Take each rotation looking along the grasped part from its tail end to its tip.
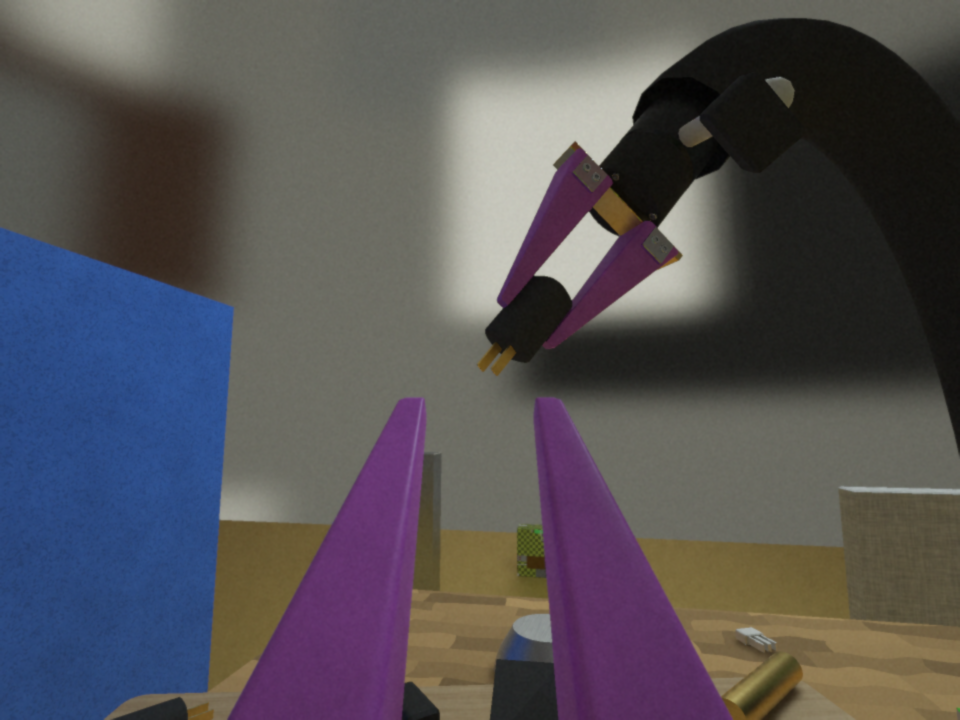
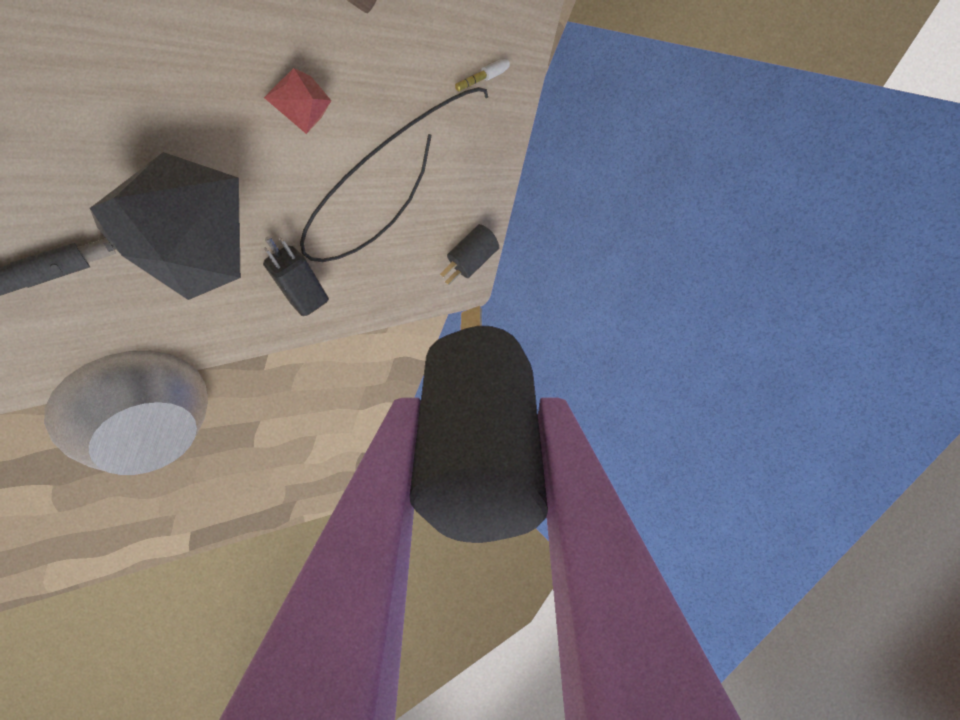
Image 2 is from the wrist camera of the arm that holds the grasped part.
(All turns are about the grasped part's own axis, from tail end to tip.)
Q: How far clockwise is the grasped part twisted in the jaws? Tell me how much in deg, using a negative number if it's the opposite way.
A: -25

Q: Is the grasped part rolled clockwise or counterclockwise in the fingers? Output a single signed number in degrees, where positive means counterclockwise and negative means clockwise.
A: 25
